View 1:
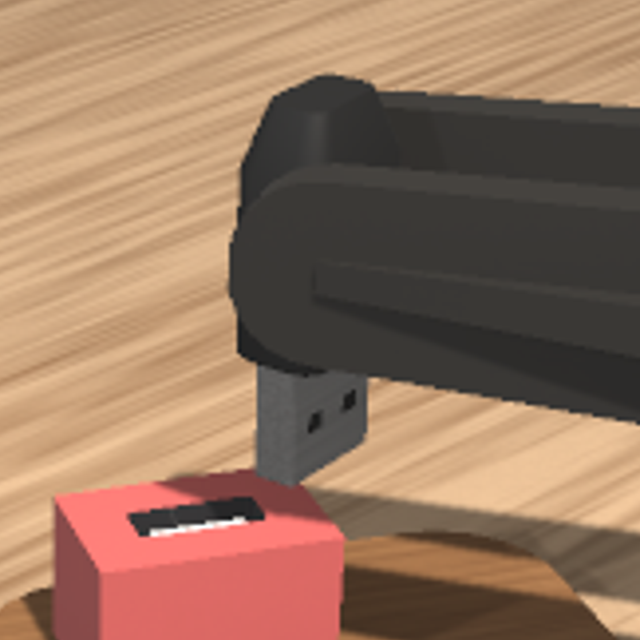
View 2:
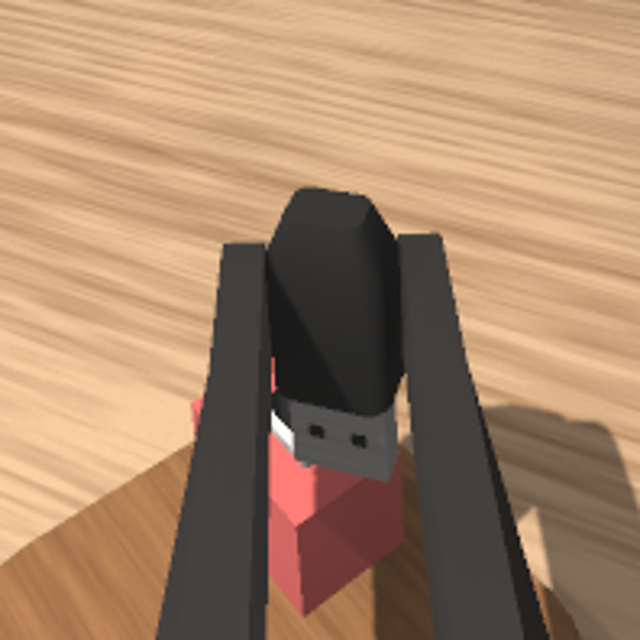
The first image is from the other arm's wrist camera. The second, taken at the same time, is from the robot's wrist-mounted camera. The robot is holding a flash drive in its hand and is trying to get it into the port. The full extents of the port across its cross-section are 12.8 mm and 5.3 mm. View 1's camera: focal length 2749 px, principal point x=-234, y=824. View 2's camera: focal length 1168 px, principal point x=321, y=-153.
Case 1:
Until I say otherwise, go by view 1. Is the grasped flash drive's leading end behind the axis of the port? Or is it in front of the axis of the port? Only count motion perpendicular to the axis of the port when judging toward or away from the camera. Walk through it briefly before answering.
View 1: tip at x=310, y=459, port at x=196, y=516
View 2: tip at x=346, y=458, port at x=292, y=426
Let g be the gap along the axis, d the offset away from view 1's camera, and s the offset to the right in view 1
s ≈ 10.6 mm
In view 1 it looks 5.6 mm out along the axis: 0.89 g + 0.46 d - 0.01 s = 5.6
In view 2 it looks 6.2 mm across the axis (right is positive): 0.98 d + 0.21 s = 6.2
Solving: g = 4.3 mm, d = 4.1 mm
Final answer: Behind
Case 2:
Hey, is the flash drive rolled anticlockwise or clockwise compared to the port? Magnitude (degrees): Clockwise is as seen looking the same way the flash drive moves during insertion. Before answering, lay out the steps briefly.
Across its tip, its midline runs from x=291, y=453 to x=330, y=465
Matched to the port, that would run from x=302, y=449 to x=319, y=469
So it's rolled about 33° anticlockwise
Final answer: Anticlockwise, 33 deg
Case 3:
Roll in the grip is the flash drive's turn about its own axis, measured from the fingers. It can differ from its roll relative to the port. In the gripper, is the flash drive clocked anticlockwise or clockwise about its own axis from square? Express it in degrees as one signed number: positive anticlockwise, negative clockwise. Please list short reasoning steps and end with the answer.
Across its tip, its midline runs from x=291, y=453 to x=330, y=465
Square in the fingers, that would run from x=287, y=456 to x=333, y=462
So it's rolled about 20° clockwise
Final answer: -20
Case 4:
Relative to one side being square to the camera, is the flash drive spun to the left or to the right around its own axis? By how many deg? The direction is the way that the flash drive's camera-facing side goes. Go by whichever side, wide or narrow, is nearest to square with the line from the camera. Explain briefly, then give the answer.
Across its tip, its midline runs from x=291, y=453 to x=330, y=465
Square to the camera, that would run from x=287, y=459 to x=334, y=459
So it's rolled about 36° to the left
Final answer: Left, 36 deg
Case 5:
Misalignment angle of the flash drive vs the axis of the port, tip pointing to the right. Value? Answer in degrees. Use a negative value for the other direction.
1
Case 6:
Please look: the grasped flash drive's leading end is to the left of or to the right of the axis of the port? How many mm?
Right, 10.6 mm
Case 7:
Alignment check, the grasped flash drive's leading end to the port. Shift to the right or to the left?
Left
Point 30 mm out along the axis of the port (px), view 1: x=205, y=218
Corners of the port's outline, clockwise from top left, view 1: x=124, y=513, x=250, y=495, x=269, y=519, x=140, y=538
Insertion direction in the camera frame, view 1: [0.06, 0.83, 0.56]
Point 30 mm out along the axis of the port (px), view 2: x=278, y=236
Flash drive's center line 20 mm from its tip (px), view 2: x=336, y=324
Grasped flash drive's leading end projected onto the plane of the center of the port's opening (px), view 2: x=348, y=484
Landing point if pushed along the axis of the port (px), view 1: x=308, y=499
